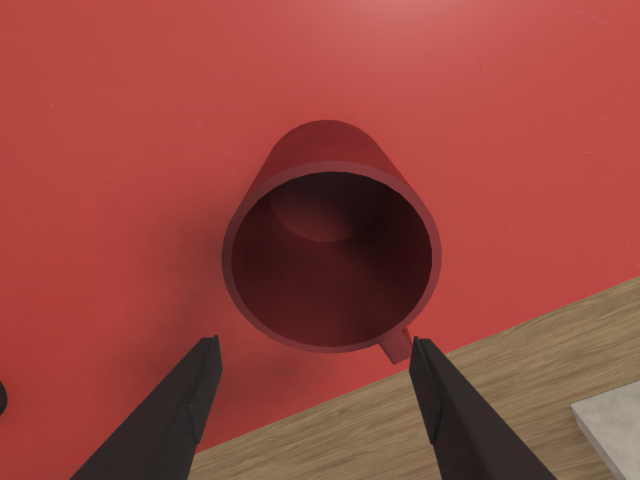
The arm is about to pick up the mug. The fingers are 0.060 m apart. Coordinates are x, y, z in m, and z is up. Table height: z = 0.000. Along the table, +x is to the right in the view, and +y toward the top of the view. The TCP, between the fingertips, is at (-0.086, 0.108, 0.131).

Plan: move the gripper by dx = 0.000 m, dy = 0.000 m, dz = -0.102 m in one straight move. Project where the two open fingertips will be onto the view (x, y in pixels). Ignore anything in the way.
(264, 224) and (369, 225)

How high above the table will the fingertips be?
0.029 m

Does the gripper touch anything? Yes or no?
Yes

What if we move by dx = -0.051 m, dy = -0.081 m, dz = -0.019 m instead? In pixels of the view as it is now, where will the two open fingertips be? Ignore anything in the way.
(140, 458) and (270, 459)

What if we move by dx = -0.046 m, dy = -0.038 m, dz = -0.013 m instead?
(124, 403) and (276, 404)

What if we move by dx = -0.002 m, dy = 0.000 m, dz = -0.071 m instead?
(252, 250) and (373, 251)
